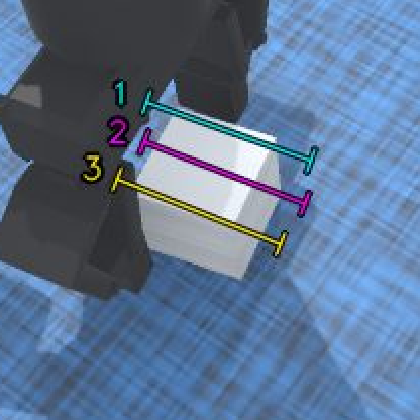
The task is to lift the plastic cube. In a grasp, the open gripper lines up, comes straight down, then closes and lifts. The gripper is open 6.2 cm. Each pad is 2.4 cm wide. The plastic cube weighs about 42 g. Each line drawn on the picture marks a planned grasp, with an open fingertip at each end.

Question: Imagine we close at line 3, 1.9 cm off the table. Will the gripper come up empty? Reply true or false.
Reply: false
